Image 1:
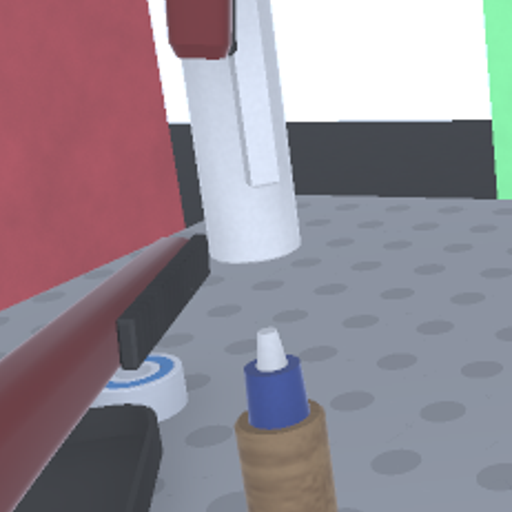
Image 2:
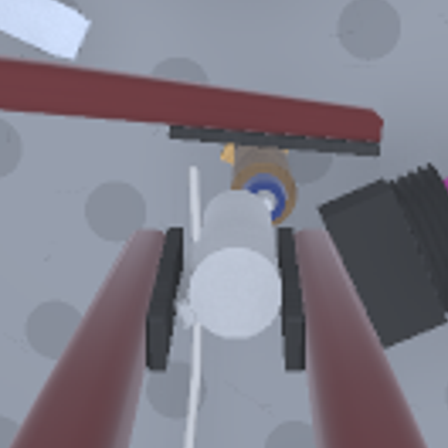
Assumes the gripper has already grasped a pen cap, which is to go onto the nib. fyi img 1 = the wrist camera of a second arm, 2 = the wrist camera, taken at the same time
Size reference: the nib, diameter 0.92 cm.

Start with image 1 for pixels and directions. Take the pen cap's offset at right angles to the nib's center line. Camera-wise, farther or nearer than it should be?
Nearer
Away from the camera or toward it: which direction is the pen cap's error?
Toward the camera.
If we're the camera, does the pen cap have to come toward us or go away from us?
away from us
